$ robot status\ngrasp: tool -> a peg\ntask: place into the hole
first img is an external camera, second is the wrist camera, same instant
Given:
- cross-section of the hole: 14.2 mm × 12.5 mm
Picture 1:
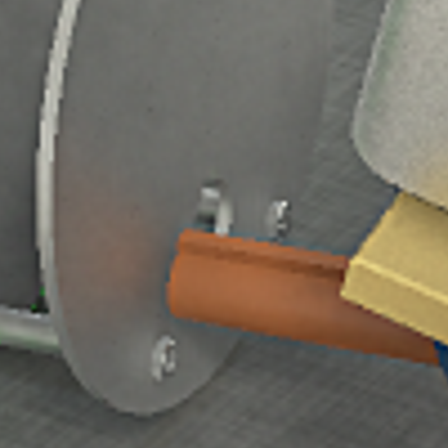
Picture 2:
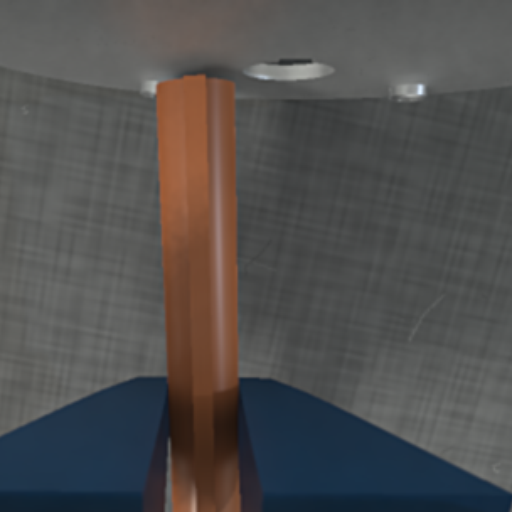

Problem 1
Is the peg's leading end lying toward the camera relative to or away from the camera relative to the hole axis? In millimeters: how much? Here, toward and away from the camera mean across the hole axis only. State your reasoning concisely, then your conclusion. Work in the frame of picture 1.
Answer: Picture 1: tip at [184, 278], hole at [212, 222]
Picture 2: tip at [195, 85], hole at [288, 71]
Let g be the gap along the axis, d the offset away from picture 1's camera, and s the offset downward in picture 1
s ≈ 8.3 mm
In picture 1 it looks -2.1 mm out along the axis: 0.92 g + 0.38 d = -2.1
In picture 2 it looks -12.8 mm across the axis (right is positive): 0.73 d - 0.68 s = -12.8
Solving: g = 1.8 mm, d = -9.8 mm
Answer: 9.8 mm toward
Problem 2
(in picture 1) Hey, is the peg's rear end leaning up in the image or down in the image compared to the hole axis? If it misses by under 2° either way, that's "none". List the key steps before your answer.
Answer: Tip at [184, 278]
20 mm back along its center line: [323, 303]
If it were straight, that would be at [321, 305]
The difference has a component of 2.4 px up in the image
At about 7.54 px/mm, that's 2.4 / 7.54 = 0.3 mm
Its rear end leans asin(0.3 / 20) = 1° that way, so its tip points down in the image
Answer: none
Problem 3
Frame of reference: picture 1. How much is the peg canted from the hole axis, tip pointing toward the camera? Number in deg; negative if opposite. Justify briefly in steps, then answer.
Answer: If it were straight, the peg would be seen about 67° from end-on
It's seen about 69° from end-on
Its rear end leans 69 - 67 = 2° away from the camera, so its tip points toward the camera
Answer: 2
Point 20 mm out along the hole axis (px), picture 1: [345, 247]
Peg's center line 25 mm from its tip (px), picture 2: [200, 269]
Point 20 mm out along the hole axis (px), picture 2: [283, 222]
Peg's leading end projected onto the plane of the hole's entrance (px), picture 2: [195, 71]
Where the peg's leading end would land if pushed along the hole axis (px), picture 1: [173, 276]
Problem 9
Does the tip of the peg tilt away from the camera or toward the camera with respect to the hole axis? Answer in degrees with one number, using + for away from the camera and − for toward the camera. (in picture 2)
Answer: 0
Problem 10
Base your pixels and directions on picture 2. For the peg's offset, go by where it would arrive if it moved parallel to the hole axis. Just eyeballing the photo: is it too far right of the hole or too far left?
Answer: It's too far left.
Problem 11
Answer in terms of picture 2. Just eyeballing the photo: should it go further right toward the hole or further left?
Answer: It should go further right.
